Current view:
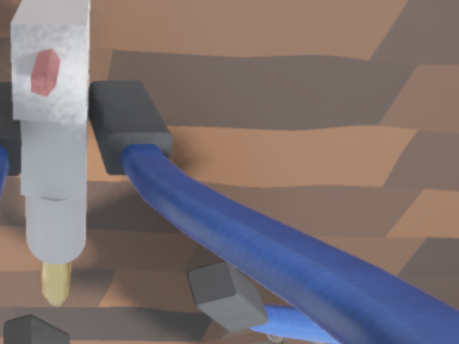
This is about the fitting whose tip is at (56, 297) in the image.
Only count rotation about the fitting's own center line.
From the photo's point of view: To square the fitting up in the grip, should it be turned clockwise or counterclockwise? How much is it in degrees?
counterclockwise, 11°
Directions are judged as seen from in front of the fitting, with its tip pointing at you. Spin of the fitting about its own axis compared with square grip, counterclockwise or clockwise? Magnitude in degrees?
counterclockwise, 11°
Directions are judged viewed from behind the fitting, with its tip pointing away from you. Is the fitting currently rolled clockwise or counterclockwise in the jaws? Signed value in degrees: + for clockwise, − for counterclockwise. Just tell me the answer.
11
